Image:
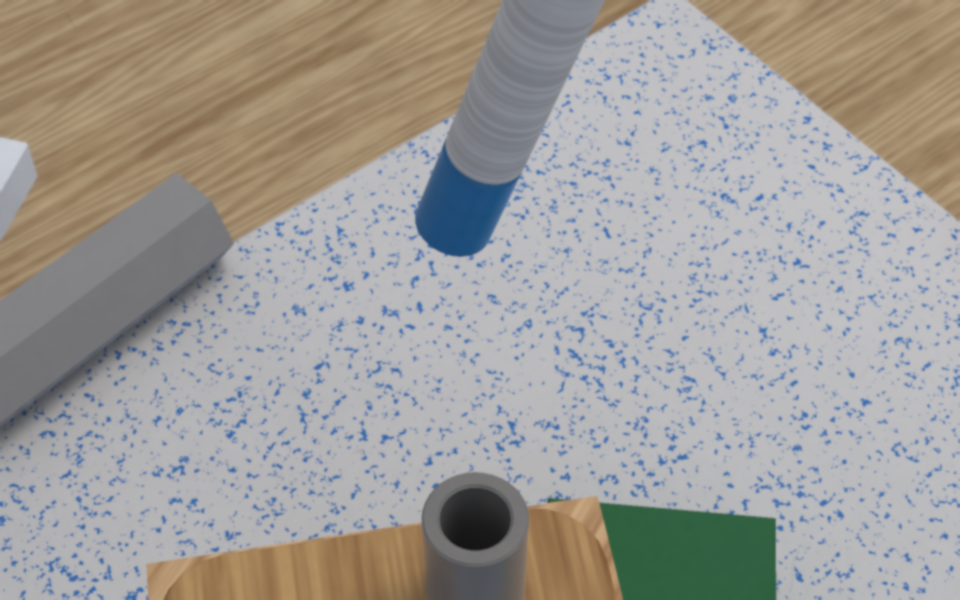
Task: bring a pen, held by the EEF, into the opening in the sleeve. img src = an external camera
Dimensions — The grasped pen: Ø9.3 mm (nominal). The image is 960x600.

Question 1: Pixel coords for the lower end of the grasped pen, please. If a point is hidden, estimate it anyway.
(451, 229)

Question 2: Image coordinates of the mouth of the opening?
(475, 517)

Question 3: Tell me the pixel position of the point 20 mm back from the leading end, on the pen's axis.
(499, 121)

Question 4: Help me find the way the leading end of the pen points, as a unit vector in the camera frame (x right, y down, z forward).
[-0.27, 0.55, 0.79]

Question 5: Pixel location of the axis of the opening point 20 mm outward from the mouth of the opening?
(475, 446)

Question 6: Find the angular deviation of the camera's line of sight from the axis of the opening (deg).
29°

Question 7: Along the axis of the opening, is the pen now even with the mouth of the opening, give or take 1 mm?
no

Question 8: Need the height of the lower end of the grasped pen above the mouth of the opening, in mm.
68 mm

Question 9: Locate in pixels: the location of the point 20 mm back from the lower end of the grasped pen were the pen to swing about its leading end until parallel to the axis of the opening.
(449, 112)

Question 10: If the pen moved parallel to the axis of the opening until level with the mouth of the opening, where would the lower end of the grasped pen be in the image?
(455, 516)

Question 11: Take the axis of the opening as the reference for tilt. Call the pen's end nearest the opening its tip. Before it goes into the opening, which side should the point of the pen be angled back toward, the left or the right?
It should be angled back toward the right.

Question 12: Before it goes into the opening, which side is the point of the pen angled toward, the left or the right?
It's angled toward the left.

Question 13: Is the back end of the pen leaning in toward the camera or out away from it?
toward

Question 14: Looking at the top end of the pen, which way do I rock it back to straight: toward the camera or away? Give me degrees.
Away from the camera, 2°

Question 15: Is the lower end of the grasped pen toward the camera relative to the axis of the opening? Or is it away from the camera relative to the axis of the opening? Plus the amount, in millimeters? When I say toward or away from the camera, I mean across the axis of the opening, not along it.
0 mm

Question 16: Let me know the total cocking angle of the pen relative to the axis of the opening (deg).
16°
